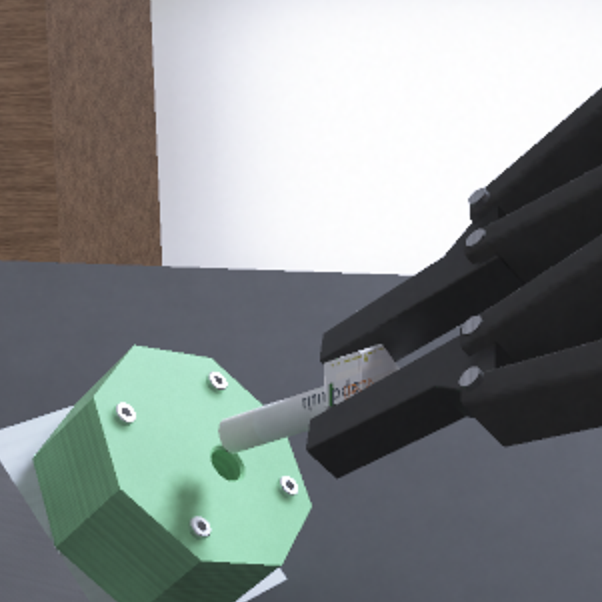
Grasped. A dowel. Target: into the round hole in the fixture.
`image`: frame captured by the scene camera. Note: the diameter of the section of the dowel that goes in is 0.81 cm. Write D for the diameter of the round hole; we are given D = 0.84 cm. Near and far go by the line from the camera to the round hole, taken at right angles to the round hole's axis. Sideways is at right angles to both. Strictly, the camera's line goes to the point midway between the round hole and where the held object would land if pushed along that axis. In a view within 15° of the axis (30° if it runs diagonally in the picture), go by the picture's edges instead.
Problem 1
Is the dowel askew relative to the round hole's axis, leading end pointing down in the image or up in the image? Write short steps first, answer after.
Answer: Leading end at (230, 436)
30 mm back along its center line: (338, 401)
If it were straight, that would be at (313, 361)
The difference has a component of 46.3 px down in the image
At about 4.72 px/mm, that's 46.3 / 4.72 = 9.8 mm
Its back end leans asin(9.8 / 30) = 19° that way, so its leading end points up in the image
So: up

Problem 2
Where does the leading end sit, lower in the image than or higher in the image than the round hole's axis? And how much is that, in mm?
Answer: higher, 4.4 mm

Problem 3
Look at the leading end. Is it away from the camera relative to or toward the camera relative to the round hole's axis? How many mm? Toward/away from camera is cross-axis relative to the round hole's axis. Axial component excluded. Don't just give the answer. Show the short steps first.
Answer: Leading end at (230, 436), round hole at (227, 463)
Gap along the axis ≈ 9.4 mm
Pushed straight in, it lands at (205, 458)
Its miss has a component of 13.2 px toward the camera
Scale that way ≈ 2.73 px/mm
Offset = 13.2 / 2.73 = 4.8 mm
So: toward, 4.8 mm

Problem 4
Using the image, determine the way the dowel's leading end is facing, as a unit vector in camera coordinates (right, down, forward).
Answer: [-0.77, 0.27, 0.58]

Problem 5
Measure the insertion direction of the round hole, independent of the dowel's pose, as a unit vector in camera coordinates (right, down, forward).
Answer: [-0.59, 0.55, 0.59]

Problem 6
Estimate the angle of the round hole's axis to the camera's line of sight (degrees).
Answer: 52°

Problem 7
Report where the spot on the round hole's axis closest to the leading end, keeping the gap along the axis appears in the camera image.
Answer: (252, 441)
